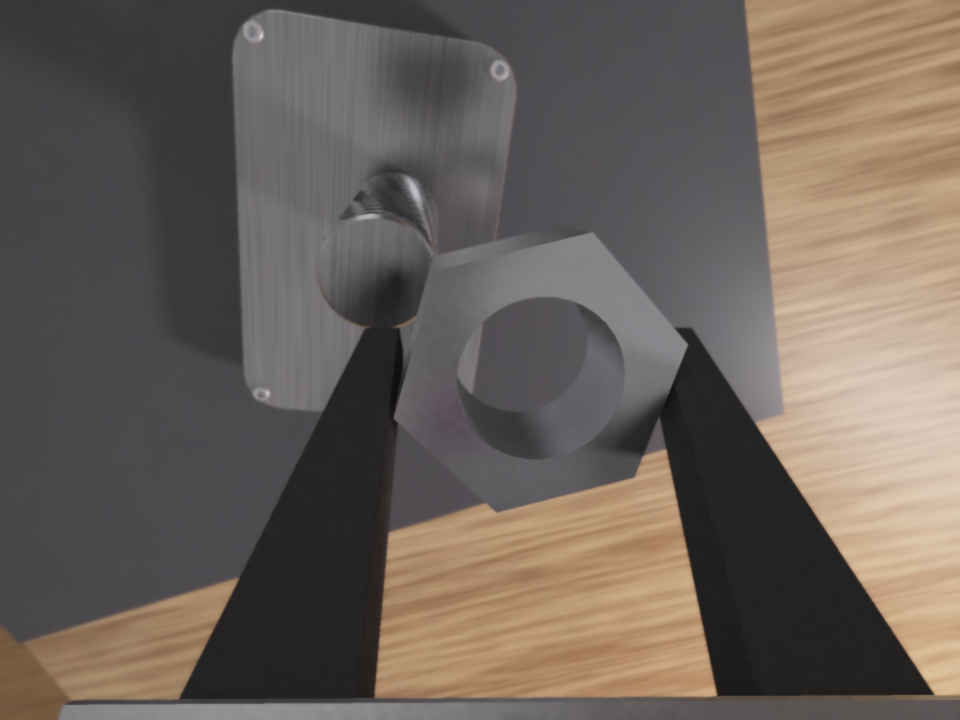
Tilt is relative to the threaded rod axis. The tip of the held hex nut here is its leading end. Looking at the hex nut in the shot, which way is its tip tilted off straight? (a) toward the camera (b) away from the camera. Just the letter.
b
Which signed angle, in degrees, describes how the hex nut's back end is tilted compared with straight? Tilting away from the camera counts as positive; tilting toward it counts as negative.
-9°
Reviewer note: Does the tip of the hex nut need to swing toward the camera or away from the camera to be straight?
The tip needs to swing 9° toward the camera.
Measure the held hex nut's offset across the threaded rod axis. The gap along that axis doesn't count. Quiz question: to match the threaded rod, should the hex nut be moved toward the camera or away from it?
Toward it
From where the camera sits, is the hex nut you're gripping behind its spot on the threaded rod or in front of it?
Behind
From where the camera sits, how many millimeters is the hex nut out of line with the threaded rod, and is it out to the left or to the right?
26 mm, to the right
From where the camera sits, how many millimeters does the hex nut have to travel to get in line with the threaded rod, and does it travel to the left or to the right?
26 mm, to the left
